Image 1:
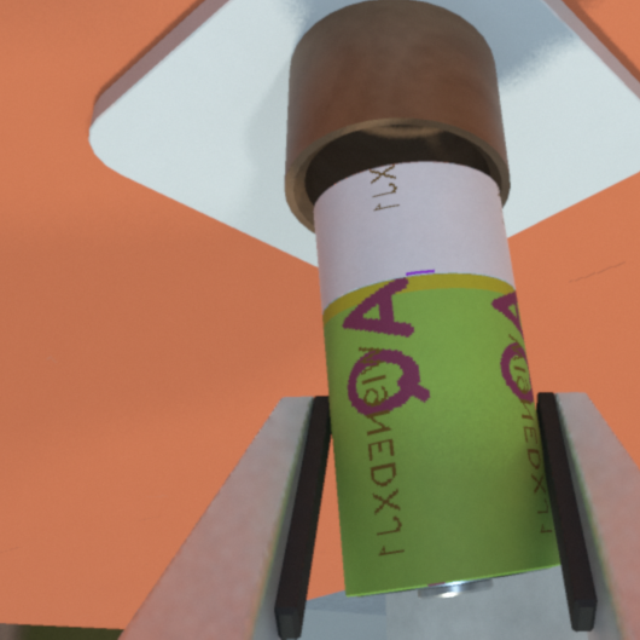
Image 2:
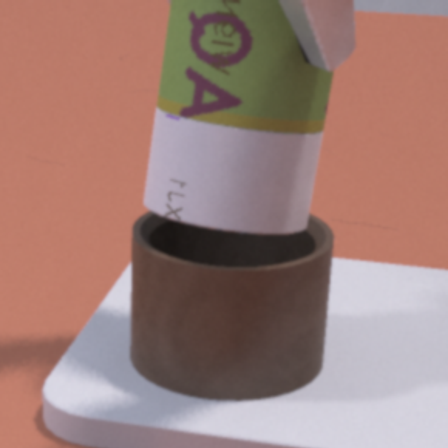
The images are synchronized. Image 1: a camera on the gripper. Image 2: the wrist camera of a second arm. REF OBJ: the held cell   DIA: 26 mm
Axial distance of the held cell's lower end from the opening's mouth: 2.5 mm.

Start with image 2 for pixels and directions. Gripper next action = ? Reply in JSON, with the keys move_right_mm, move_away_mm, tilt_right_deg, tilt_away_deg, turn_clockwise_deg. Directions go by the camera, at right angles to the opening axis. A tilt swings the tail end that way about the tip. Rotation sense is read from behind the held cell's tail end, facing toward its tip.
{"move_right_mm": 1.3, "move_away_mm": -0.3, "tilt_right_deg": -6, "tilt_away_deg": -10, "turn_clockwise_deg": 0}
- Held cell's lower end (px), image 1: (407, 204)
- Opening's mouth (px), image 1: (399, 194)
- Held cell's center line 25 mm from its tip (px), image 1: (429, 378)
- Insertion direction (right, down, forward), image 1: [-0.08, -0.86, 0.51]
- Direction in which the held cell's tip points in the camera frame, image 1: [-0.14, -0.93, 0.33]
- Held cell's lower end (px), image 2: (224, 215)
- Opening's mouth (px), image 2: (232, 232)
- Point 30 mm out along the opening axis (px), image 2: (242, 40)
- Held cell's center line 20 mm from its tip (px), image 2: (244, 87)
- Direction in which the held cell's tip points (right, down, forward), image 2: [-0.13, 0.93, 0.34]
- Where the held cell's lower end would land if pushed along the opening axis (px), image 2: (224, 230)
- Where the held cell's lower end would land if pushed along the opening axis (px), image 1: (406, 190)
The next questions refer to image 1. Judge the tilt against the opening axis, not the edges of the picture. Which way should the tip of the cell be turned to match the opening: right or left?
Right
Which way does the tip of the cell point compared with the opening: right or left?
Left
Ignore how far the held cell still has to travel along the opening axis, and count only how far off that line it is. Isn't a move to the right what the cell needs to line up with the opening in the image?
No
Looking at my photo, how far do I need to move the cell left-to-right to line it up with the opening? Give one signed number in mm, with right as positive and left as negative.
-1.1 mm
